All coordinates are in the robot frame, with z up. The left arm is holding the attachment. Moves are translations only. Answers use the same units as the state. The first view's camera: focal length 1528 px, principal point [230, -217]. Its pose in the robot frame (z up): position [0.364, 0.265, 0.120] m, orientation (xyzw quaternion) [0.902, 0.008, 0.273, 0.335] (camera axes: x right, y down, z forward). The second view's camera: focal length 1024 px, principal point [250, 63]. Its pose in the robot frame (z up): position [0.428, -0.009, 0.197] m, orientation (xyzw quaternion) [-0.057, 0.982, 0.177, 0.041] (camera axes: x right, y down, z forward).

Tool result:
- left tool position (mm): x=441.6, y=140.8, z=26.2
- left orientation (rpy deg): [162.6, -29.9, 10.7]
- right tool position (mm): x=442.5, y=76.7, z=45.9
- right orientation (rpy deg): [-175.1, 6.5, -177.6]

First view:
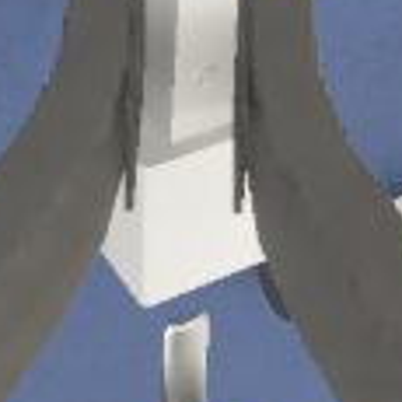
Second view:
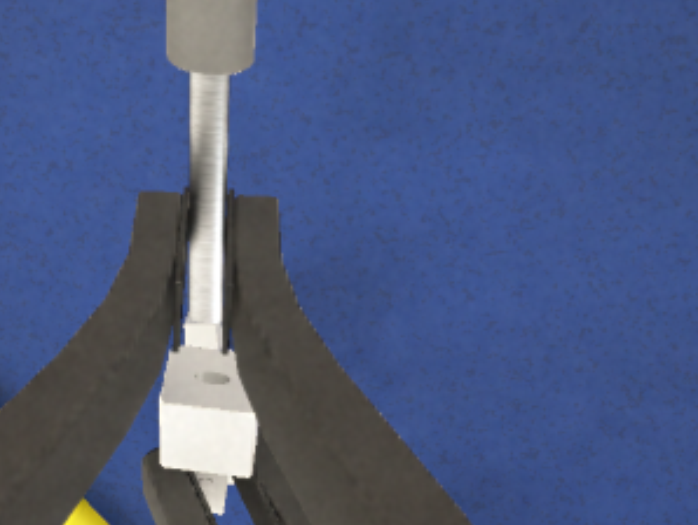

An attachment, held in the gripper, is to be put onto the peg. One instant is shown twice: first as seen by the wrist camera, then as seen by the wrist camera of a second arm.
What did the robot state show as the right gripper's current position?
x=442.5, y=76.7, z=45.9
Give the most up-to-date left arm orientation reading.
[162.6, -29.9, 10.7]
